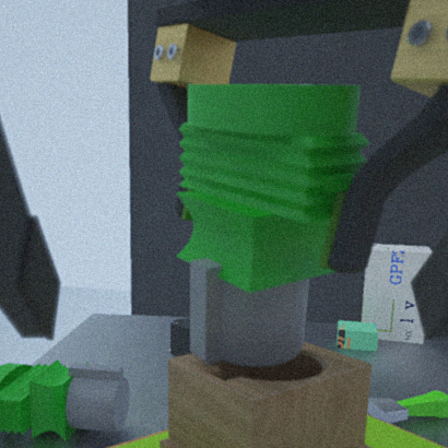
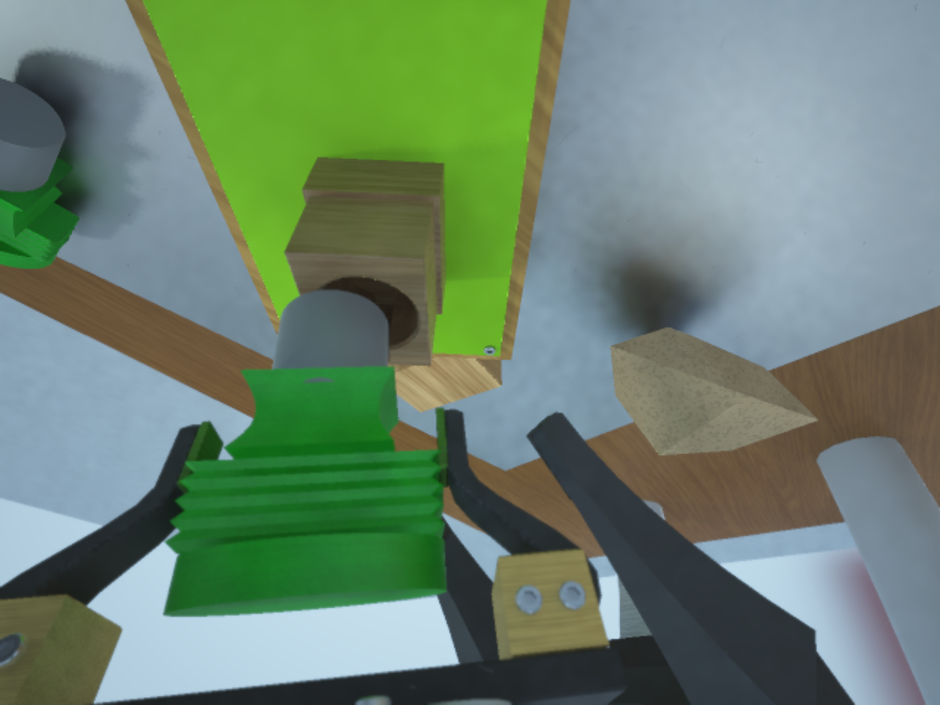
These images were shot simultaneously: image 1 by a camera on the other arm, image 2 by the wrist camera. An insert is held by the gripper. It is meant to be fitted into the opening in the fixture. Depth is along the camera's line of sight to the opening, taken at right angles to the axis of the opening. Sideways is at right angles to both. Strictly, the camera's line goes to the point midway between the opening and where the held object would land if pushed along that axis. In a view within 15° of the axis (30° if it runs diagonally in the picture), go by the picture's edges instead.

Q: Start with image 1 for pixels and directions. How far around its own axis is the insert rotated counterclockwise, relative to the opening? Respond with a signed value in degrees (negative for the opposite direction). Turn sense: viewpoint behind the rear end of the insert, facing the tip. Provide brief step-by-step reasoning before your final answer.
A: Across its tip, its midline runs from [207, 357] to [293, 330]
Matched to the opening, that would run from [209, 358] to [291, 329]
So it's rolled about 4° clockwise
So: -4
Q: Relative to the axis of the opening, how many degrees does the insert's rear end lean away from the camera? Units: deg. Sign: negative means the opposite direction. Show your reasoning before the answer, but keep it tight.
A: If it were straight, the insert would be seen about 73° from end-on
It's seen about 63° from end-on
Its rear end leans 73 - 63 = 10° toward the camera, so its tip points away from the camera
So: -10
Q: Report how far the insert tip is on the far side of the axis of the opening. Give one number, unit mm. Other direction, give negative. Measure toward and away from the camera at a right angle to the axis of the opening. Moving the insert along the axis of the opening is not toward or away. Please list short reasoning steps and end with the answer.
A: Image 1: tip at [252, 343], opening at [269, 360]
Image 2: tip at [336, 321], opening at [366, 317]
Let g be the gap along the axis, d the offset away from image 1's camera, and s the offset to the right in image 1
s ≈ -5.4 mm
In image 1 it looks 5.2 mm out along the axis: 0.95 g + 0.33 d + 0.01 s = 5.2
In image 2 it looks -8.4 mm across the axis (right is positive): -0.89 d + 0.45 s = -8.4
Solving: g = 3.2 mm, d = 6.7 mm
So: 6.7
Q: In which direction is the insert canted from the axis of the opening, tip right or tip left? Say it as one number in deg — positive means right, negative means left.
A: -1
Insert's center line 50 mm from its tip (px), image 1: [260, 182]
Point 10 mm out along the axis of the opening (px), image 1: [271, 328]
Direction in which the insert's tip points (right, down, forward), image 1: [0.00, 0.93, 0.37]
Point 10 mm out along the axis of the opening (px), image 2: [360, 342]
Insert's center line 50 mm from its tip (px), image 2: [322, 485]
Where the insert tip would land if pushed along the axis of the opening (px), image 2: [338, 314]
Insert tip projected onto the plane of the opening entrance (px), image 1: [252, 352]
